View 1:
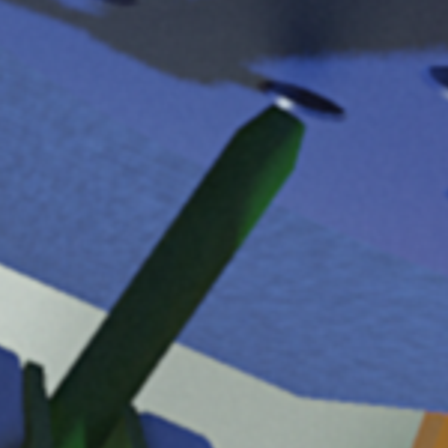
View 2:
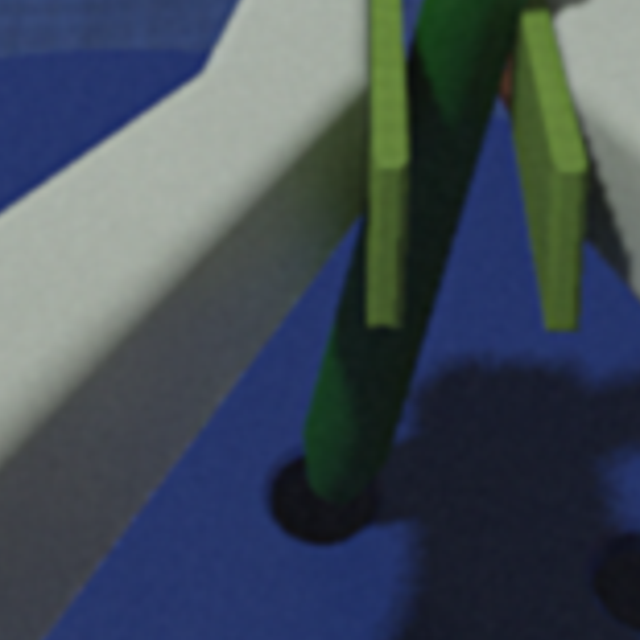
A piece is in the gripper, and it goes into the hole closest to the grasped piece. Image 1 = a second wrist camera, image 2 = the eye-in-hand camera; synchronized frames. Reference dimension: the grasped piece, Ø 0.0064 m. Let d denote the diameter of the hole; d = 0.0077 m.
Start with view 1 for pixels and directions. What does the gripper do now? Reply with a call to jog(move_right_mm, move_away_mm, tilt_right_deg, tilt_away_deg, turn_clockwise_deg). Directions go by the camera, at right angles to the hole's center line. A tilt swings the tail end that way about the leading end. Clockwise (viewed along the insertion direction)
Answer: jog(0.6, 0.7, 13, -4, 0)
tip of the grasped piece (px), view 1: (289, 115)
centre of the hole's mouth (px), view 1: (302, 101)
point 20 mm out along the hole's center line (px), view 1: (221, 304)
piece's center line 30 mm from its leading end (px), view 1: (98, 388)
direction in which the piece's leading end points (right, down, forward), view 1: [0.58, -0.81, 0.08]
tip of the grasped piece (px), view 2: (335, 480)
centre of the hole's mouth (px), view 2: (323, 492)
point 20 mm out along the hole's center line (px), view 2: (328, 290)
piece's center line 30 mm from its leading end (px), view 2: (435, 134)
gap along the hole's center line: 1.9 mm
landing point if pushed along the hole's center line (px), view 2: (334, 498)
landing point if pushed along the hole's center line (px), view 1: (296, 96)
